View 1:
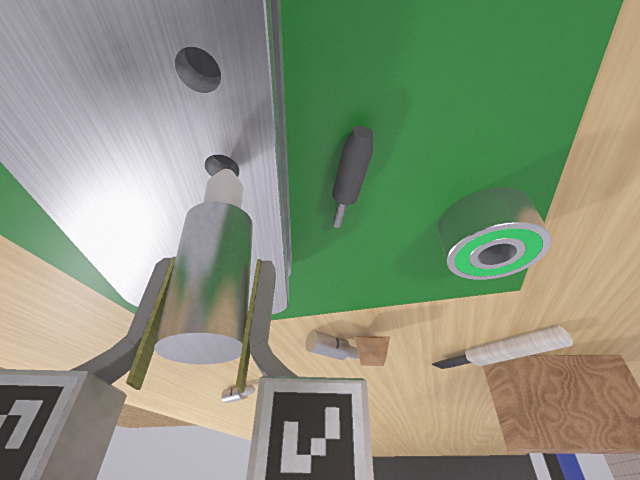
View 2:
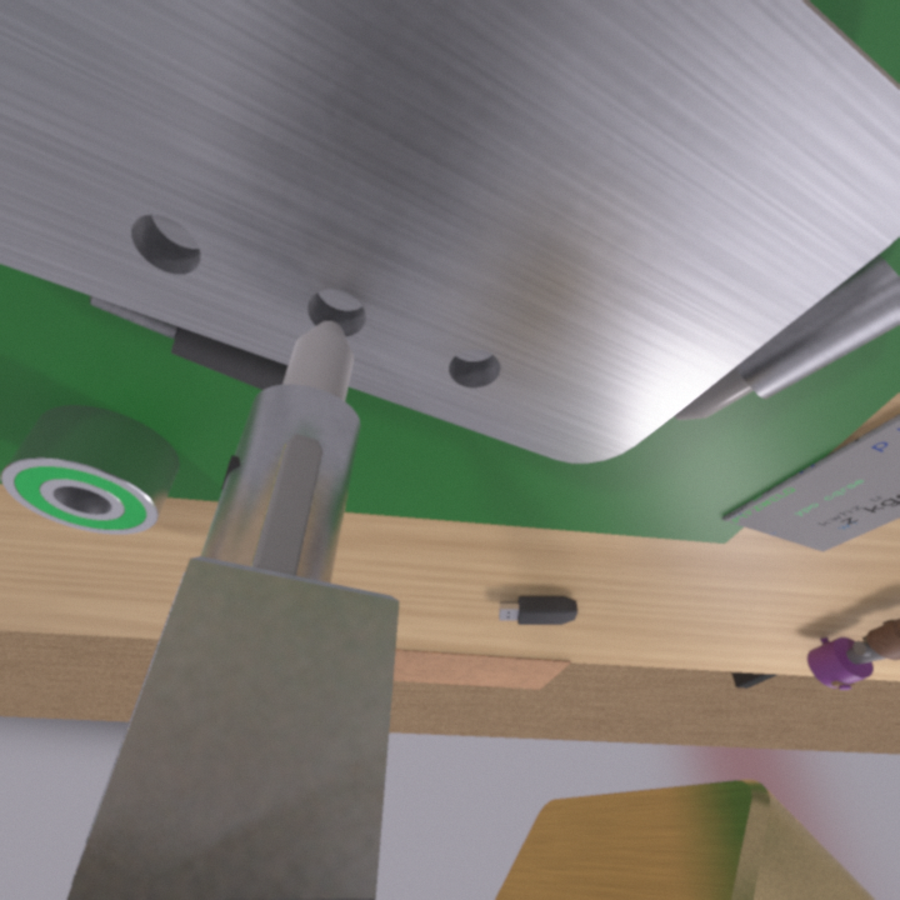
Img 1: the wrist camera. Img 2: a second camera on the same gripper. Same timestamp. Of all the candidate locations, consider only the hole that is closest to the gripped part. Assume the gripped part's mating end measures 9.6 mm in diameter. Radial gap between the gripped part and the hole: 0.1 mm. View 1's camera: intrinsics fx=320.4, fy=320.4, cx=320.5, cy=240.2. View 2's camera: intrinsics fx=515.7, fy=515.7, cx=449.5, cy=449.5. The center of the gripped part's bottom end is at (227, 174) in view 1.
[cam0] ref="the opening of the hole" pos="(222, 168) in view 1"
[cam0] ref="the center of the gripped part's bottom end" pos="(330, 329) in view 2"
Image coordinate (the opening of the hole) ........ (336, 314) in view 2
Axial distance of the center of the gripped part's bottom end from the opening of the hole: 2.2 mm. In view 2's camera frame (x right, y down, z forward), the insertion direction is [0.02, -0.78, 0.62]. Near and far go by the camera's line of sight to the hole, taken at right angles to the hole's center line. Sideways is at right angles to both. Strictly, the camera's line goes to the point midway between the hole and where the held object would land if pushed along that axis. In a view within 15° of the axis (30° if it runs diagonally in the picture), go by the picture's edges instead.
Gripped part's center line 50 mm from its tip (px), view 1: (201, 349)
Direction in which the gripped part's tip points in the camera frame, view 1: [-0.09, -0.78, 0.62]
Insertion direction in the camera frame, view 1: [0.02, -0.78, 0.62]
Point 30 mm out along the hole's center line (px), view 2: (303, 451)
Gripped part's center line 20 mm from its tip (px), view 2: (306, 424)
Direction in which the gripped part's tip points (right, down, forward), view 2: [0.06, -0.83, 0.55]
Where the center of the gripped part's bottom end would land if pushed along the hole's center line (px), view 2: (332, 321)
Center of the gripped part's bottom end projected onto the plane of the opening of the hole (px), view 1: (228, 169)
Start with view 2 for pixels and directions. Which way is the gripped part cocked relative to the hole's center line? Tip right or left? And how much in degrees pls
0°
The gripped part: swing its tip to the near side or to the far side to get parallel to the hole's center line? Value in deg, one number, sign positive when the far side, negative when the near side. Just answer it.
6
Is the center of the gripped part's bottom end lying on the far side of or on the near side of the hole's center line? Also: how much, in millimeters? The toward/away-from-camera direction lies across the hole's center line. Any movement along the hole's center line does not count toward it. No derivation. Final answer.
Far side, 1.8 mm
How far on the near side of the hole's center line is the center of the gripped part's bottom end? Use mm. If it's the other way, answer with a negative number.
-1.8
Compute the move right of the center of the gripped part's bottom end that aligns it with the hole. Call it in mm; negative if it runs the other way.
0.3
